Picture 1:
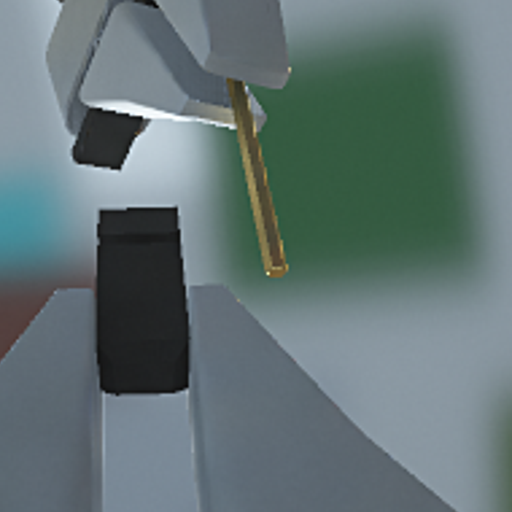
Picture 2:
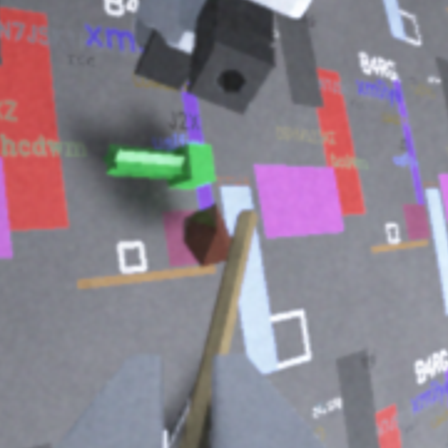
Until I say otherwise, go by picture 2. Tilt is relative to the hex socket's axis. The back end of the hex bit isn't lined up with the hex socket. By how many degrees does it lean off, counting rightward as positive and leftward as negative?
-8°
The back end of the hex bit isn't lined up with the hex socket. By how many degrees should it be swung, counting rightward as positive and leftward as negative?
+8°
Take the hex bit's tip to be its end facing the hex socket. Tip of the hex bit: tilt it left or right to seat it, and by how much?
Left by 8°
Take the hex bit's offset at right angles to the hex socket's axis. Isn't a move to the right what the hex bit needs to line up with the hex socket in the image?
No
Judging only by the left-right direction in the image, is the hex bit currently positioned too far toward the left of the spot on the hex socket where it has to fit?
No
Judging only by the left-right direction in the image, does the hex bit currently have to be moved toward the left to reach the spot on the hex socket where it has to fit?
Yes
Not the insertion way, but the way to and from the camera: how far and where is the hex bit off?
24.4 mm too far from the camera
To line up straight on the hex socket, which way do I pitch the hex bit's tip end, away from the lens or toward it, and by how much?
Toward the lens, 6°
